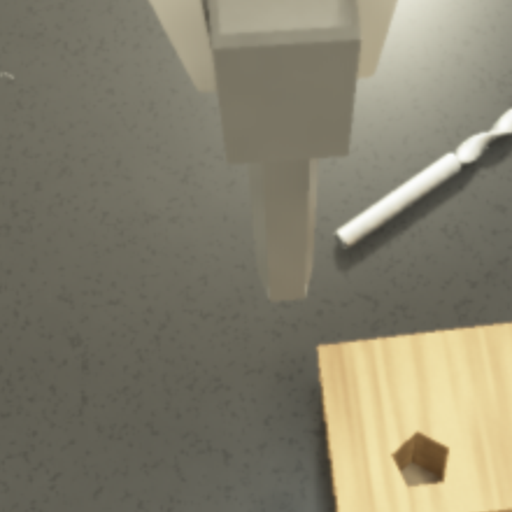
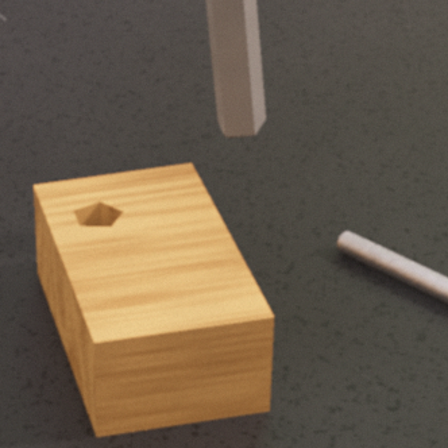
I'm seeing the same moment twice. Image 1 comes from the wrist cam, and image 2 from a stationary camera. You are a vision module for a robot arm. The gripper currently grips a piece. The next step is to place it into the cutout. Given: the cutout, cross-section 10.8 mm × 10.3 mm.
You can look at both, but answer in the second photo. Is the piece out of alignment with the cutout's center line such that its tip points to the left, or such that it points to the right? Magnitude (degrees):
6 deg right

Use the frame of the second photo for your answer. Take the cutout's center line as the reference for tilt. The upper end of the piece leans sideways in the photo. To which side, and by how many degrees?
Left, 6°

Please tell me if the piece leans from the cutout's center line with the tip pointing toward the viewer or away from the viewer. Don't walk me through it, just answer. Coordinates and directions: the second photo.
away

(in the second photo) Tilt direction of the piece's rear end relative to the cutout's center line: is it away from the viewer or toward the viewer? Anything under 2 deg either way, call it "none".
toward

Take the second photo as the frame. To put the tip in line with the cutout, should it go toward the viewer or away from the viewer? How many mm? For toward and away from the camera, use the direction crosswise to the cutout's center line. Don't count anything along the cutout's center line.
29.3 mm toward

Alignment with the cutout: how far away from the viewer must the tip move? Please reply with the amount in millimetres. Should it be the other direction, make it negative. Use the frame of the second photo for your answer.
-29.3

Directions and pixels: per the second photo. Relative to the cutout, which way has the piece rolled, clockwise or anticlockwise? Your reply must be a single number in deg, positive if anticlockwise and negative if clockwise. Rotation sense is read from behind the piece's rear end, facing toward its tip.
-2
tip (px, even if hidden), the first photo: (285, 279)
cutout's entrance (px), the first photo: (421, 460)
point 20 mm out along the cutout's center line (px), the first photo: (429, 424)
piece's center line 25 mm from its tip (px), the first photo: (284, 227)
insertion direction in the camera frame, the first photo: [0.02, 0.37, 0.93]
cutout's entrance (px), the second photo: (97, 215)
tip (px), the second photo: (241, 127)
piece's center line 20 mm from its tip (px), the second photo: (234, 48)
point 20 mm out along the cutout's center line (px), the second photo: (95, 132)
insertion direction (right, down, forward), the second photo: [0.07, 0.80, 0.60]
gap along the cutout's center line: 4.6 mm
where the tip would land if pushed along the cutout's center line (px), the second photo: (241, 145)
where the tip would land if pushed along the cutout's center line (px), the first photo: (287, 289)

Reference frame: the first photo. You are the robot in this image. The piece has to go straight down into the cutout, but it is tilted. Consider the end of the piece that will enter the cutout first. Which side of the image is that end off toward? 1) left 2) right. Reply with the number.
1

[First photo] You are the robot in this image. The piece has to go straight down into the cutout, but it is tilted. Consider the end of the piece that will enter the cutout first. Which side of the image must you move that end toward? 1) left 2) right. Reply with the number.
2
